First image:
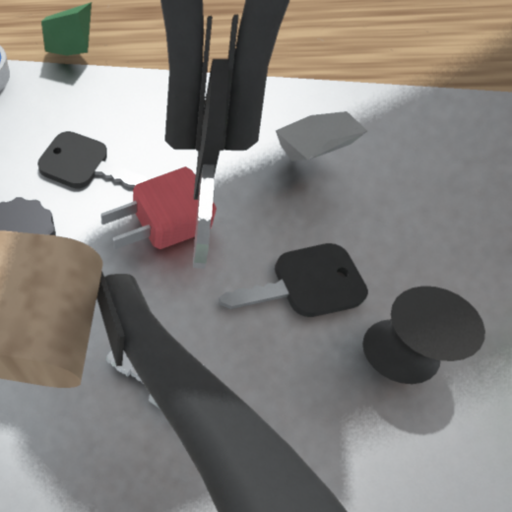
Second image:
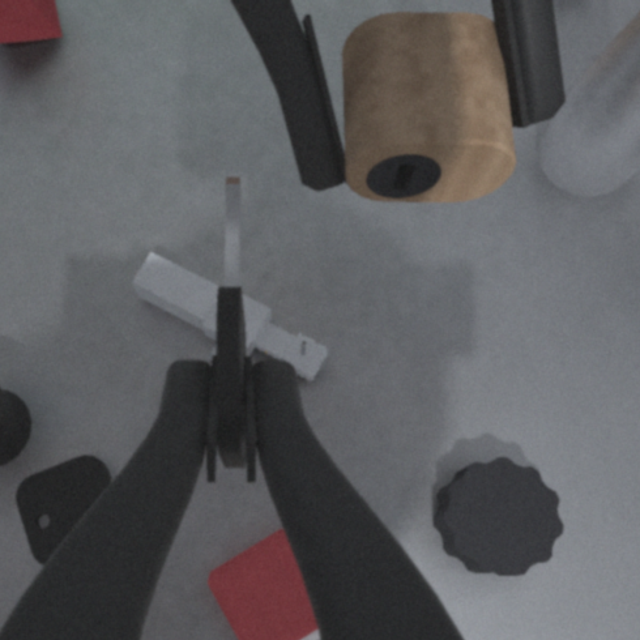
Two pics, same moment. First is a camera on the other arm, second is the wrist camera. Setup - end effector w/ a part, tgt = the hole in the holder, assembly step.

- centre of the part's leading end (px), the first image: (199, 265)
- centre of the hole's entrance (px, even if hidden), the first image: (57, 257)
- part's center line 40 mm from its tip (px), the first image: (211, 122)
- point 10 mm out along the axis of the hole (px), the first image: (66, 219)
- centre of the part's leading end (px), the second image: (233, 180)
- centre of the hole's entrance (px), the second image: (403, 177)
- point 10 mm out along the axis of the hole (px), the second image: (406, 227)
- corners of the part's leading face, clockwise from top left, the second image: (226, 176), (240, 176), (240, 183), (227, 183)
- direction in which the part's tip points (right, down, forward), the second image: [0.00, -0.97, 0.26]
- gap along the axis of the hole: 1 mm
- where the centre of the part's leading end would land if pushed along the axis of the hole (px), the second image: (233, 174)
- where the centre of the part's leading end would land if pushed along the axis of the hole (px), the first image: (198, 270)
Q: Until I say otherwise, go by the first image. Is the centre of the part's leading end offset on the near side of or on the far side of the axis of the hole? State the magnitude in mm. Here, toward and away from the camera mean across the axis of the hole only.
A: near side, 4 mm
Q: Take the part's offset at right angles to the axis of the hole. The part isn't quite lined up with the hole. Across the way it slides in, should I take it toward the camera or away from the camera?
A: away
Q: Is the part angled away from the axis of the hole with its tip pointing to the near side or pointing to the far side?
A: near side
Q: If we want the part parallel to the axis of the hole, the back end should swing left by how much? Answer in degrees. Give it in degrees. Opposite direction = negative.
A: -1
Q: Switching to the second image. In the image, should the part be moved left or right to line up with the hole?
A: Right
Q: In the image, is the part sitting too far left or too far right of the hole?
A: Left
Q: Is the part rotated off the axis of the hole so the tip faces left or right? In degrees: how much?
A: left, 1 degree
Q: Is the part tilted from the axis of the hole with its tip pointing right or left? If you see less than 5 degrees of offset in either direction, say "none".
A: none
